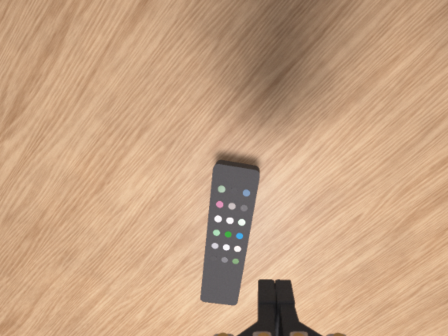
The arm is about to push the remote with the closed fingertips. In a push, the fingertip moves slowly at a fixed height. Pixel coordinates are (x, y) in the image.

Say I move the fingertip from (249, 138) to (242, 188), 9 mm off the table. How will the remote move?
It slides along with almost no turn.
